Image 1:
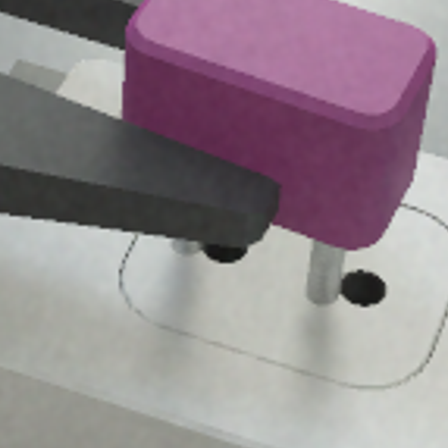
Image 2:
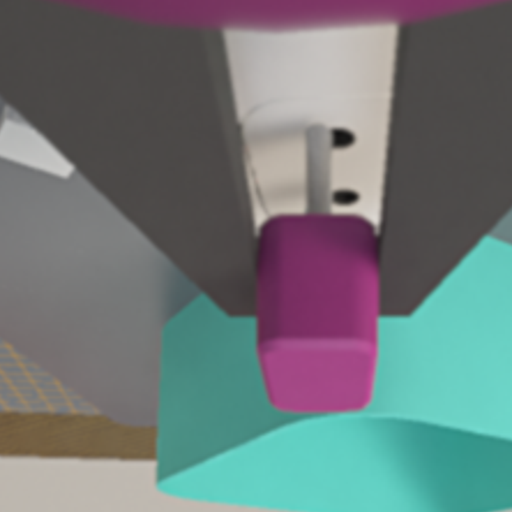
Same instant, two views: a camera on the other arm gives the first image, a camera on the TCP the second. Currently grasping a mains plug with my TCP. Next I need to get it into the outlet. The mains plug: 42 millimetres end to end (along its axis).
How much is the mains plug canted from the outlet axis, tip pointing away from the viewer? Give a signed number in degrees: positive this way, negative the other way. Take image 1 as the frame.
0
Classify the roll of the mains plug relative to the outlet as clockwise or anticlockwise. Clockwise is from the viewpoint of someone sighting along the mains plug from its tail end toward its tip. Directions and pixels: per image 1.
clockwise
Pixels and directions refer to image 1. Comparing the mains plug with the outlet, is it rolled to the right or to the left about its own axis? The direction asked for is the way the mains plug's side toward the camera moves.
left
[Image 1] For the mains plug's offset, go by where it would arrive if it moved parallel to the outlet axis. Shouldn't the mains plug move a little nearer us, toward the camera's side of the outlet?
No
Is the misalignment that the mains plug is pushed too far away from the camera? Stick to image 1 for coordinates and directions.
No
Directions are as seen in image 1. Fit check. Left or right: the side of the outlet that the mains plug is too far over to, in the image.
Left
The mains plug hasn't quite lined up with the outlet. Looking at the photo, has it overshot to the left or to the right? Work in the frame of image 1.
It has overshot to the left.
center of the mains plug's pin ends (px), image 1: (253, 270)
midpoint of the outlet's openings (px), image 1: (293, 266)
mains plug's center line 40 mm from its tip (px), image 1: (280, 42)
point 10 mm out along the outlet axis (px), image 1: (300, 214)
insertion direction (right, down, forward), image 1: [-0.03, 0.70, 0.71]
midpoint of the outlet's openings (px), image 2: (341, 169)
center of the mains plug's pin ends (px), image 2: (319, 162)
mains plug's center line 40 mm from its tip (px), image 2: (318, 375)
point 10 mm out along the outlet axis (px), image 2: (341, 219)
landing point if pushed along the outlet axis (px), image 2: (319, 157)
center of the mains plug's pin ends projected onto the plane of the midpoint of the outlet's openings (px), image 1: (252, 276)
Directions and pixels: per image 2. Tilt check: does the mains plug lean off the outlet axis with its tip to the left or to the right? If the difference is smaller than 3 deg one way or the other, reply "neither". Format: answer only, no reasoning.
neither
